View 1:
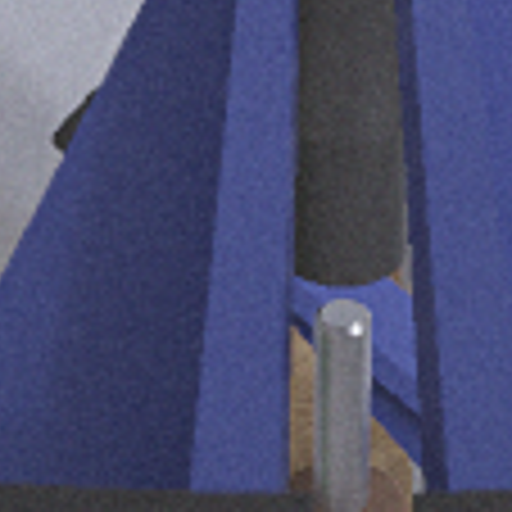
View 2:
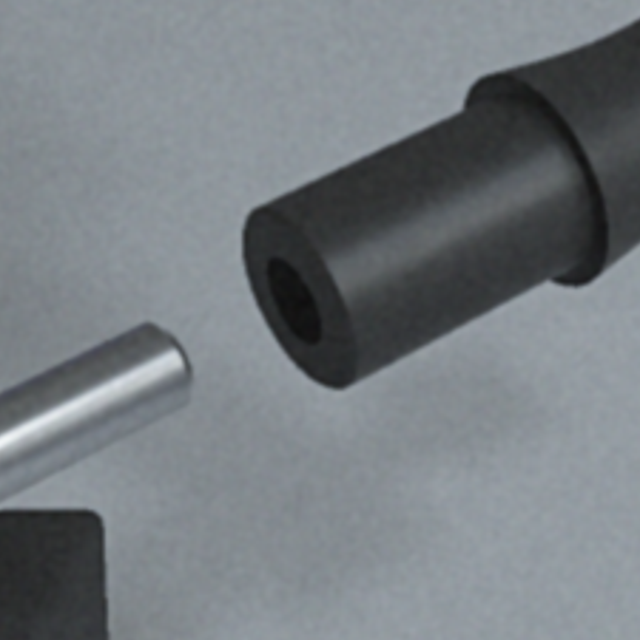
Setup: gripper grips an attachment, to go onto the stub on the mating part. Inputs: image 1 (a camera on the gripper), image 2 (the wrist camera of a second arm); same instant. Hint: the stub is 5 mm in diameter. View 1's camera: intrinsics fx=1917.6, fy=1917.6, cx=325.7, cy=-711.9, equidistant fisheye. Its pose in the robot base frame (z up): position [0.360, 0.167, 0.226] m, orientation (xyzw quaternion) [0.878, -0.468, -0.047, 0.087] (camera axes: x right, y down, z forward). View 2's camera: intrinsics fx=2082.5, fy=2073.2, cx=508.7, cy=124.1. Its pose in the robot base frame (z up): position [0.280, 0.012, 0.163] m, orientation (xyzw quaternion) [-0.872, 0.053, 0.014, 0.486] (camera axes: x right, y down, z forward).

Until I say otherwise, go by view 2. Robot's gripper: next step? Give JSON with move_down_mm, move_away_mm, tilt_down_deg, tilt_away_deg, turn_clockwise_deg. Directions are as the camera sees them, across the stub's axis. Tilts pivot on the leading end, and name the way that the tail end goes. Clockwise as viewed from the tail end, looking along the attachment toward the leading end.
{"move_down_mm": -0.1, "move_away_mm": -0.1, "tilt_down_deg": 0, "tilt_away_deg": 0, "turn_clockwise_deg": 0}
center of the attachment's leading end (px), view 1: (342, 248)
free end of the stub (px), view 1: (342, 313)
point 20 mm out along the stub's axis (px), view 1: (343, 136)
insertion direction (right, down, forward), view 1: [0.00, 0.98, 0.20]
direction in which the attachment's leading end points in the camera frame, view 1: [0.00, 0.98, 0.20]
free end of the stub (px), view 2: (175, 359)
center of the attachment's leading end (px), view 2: (294, 301)
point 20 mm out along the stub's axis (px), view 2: (475, 208)
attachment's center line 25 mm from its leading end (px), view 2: (638, 128)
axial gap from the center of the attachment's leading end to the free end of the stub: 0.0075 m
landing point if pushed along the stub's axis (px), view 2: (175, 360)
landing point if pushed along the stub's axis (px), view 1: (342, 312)
